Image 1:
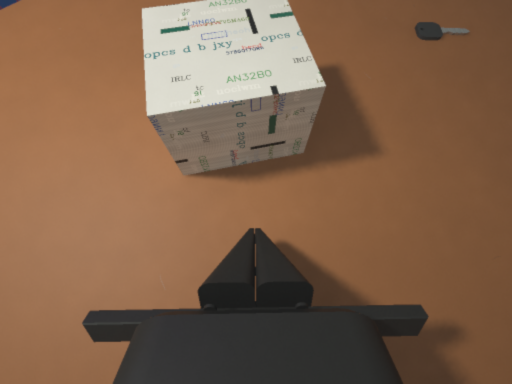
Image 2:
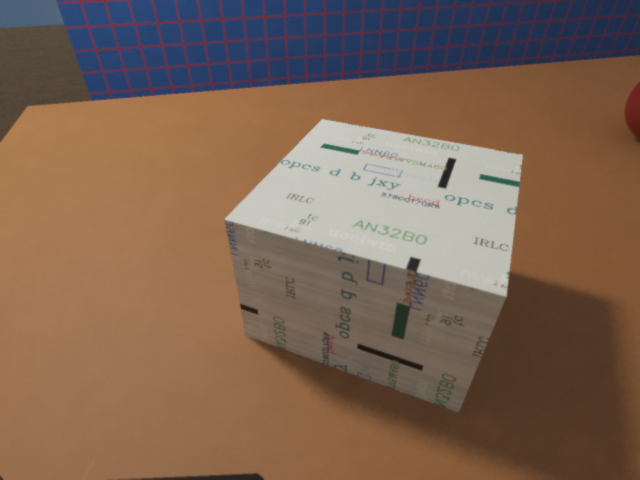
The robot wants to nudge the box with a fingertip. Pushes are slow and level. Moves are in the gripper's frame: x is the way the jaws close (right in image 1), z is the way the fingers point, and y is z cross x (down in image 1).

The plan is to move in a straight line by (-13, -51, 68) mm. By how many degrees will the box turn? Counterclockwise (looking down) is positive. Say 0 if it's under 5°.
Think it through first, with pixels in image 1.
The push goes from (255, 238) to (235, 124).
In image 1, it goes mostly up.
The center of mass is at (230, 87). Projected to the push's height, it's at (232, 106).
The push's line passes through the center of mass.
Pushing up, through the center of mass, slides it with almost no turn.
Answer: 0

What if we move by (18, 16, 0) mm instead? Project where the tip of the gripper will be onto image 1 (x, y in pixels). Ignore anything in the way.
(283, 257)

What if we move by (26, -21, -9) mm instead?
(305, 218)
